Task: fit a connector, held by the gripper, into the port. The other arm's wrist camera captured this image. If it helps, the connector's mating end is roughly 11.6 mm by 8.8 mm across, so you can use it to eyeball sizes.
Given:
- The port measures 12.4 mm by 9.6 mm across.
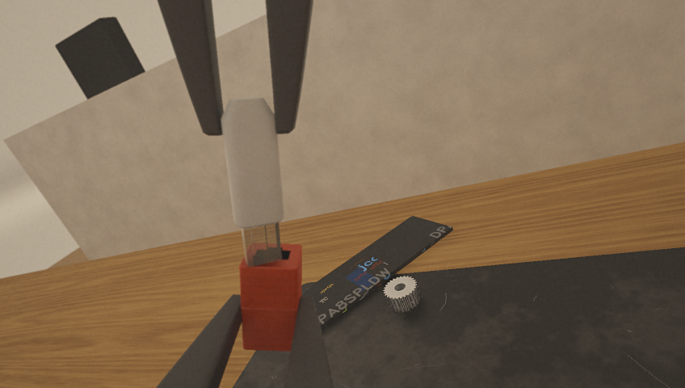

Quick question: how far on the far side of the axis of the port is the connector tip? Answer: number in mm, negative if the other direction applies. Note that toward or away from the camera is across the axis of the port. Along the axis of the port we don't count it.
-4.7
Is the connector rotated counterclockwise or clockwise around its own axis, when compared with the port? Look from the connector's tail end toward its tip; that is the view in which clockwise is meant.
Counterclockwise
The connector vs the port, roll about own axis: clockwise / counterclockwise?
Counterclockwise
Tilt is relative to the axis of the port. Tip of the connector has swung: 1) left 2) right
2
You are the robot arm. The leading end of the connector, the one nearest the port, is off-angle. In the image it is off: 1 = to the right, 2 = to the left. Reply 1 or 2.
1
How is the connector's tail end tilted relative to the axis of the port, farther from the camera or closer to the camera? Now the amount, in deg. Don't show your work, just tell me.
0°
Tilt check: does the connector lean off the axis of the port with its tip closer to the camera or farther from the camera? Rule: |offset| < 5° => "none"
none
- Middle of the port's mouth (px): (272, 254)
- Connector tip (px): (263, 259)
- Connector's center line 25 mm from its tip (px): (256, 191)
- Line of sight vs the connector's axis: 63°
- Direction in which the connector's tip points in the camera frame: [0.03, 0.95, 0.32]
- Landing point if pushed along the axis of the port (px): (263, 261)
